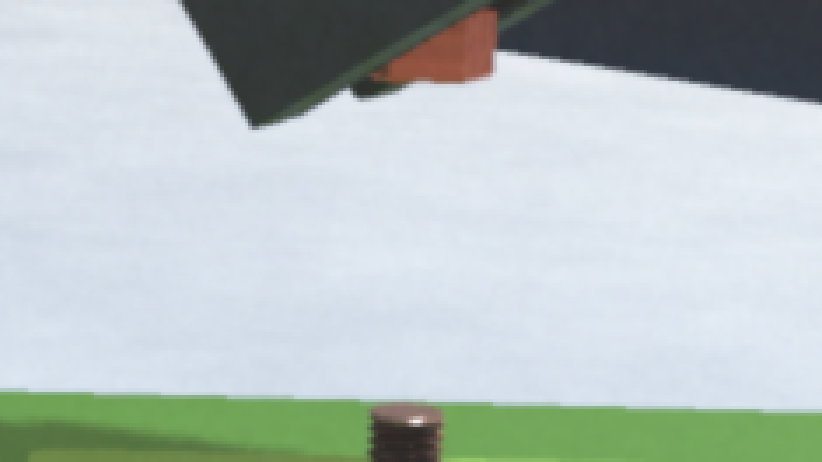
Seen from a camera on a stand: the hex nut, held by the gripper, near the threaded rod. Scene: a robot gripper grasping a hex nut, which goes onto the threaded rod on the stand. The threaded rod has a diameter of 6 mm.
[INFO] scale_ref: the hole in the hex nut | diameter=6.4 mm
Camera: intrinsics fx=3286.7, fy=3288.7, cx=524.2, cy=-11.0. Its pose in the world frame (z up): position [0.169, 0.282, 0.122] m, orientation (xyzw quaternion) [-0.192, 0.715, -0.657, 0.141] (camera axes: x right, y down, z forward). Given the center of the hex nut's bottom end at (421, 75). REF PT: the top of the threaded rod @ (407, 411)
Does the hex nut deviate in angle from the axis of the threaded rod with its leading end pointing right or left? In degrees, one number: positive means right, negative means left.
0
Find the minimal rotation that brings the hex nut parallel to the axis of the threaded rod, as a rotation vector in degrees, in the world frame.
[0, 0, 0]
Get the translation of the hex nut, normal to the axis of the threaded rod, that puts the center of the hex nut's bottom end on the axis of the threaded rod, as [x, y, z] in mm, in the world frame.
[-0.2, 0.0, 0.0]
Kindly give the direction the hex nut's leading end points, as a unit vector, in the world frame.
[0.00, 0.00, -1.00]
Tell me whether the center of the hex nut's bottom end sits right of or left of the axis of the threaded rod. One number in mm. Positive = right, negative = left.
-0.1
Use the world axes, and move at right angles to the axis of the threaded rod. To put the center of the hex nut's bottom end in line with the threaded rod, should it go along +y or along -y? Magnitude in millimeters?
0.0 mm
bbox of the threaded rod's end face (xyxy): [369, 402, 444, 419]
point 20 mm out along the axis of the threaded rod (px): (419, 152)
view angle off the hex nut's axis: 83 degrees
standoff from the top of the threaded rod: 25.9 mm
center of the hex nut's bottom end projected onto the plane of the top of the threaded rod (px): (405, 410)
